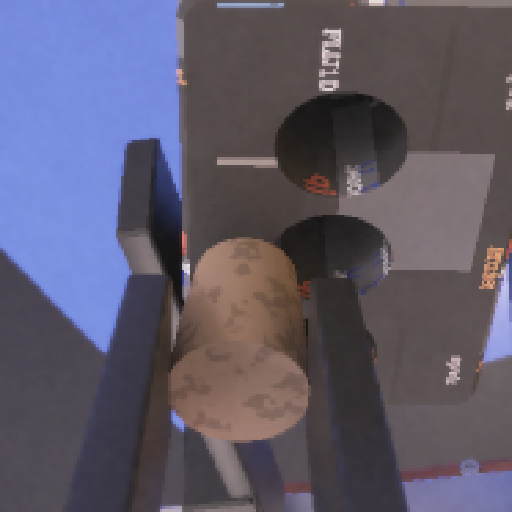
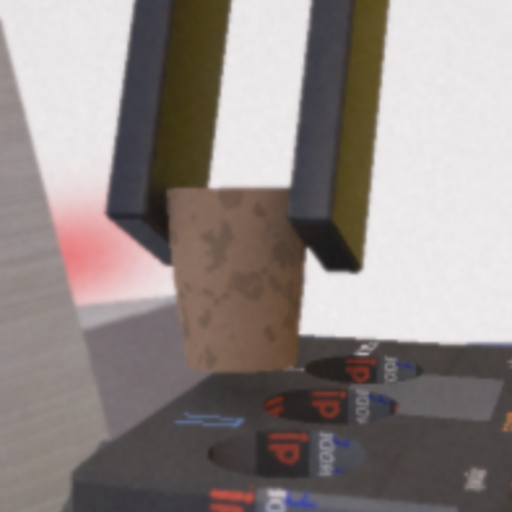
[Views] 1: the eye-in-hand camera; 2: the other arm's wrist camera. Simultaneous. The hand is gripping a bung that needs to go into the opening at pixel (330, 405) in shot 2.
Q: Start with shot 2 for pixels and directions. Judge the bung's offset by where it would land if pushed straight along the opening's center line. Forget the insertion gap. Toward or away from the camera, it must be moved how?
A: Toward the camera
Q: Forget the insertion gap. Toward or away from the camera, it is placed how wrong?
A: Too far away from the camera
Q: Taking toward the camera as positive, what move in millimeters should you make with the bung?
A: 4.2 mm
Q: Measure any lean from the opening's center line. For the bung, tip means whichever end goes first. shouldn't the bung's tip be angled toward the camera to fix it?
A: no
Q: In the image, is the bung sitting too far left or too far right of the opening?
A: Left
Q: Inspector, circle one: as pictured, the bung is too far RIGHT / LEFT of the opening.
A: Left
